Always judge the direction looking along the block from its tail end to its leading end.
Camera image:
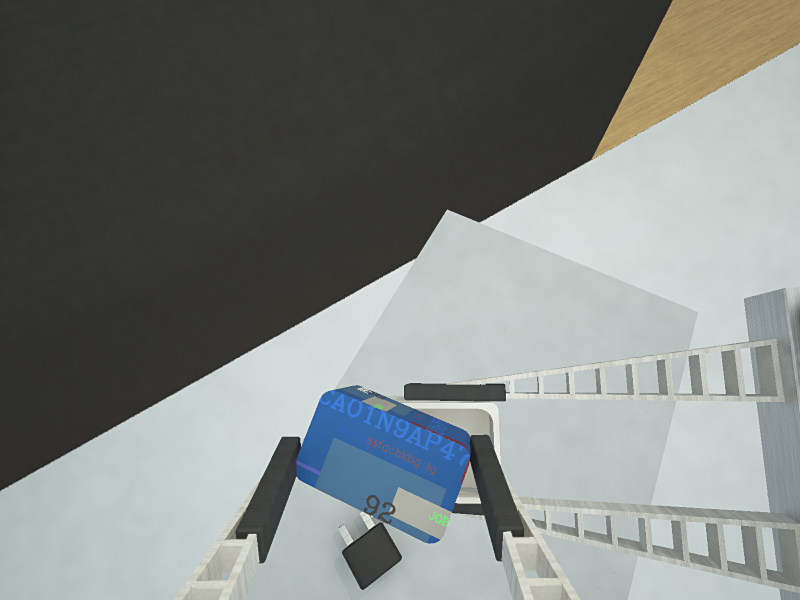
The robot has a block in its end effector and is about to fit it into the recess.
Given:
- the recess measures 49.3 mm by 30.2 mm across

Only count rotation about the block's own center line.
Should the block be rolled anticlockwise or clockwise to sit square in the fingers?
Anticlockwise
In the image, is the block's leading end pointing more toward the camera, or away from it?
Away
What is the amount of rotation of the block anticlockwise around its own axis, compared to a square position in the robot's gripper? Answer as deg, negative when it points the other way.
-22
